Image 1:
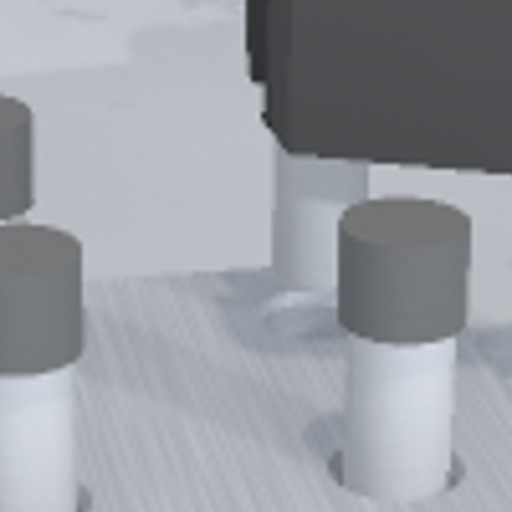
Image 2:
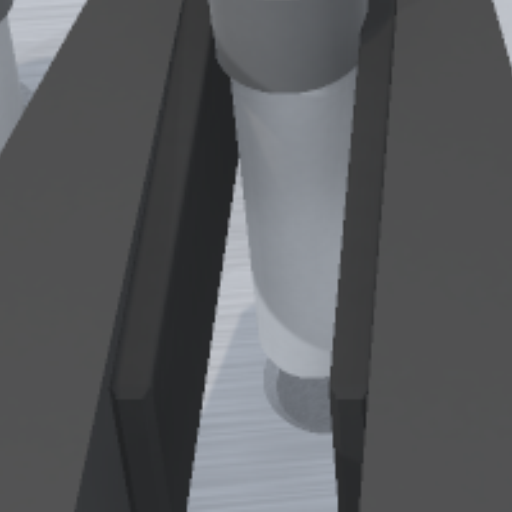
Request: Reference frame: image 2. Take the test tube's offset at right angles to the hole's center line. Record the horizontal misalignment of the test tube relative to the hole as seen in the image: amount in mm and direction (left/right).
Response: 1 mm left
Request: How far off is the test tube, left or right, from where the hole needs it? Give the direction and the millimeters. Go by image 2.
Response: 1 mm left
